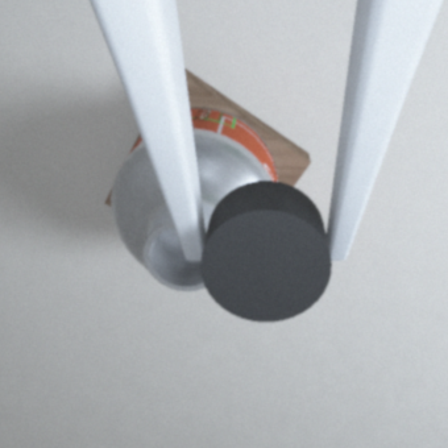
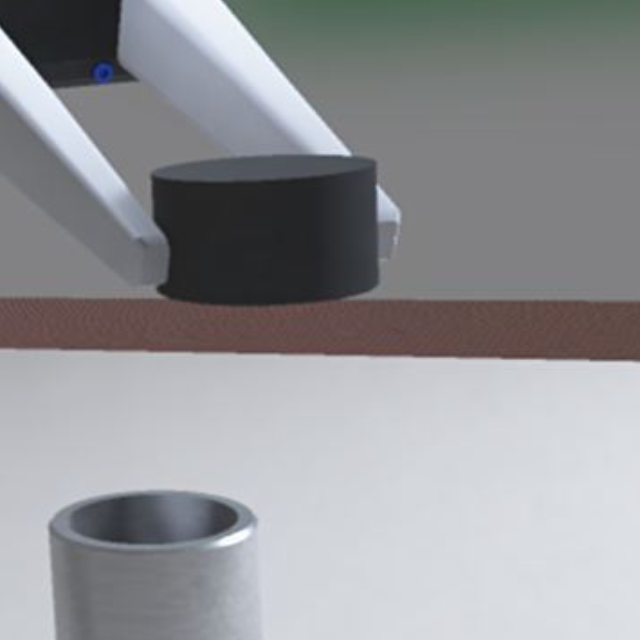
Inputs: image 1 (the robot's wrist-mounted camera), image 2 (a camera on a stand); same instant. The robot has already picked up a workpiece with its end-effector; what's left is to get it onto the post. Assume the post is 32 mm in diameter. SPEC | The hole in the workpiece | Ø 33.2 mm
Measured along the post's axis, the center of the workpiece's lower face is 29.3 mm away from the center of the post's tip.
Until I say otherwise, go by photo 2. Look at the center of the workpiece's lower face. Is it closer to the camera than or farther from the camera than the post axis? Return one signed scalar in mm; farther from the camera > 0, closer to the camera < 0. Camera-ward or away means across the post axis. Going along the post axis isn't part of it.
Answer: 35.8
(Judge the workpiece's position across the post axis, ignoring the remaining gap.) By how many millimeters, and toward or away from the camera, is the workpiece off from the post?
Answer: 35.8 mm away from the camera.
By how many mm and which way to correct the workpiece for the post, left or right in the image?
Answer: 19.8 mm left
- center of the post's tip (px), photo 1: (183,258)
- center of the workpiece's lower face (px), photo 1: (266,236)
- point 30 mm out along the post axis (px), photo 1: (170,302)
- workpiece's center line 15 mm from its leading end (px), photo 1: (266,260)
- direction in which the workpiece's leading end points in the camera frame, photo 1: [0.00, -0.59, 0.81]
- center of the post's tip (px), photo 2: (151,518)
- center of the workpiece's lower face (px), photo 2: (266,286)
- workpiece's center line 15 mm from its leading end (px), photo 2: (263,198)
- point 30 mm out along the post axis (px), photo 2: (141,328)
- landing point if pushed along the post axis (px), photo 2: (273,453)
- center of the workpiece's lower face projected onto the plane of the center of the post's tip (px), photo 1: (266,198)
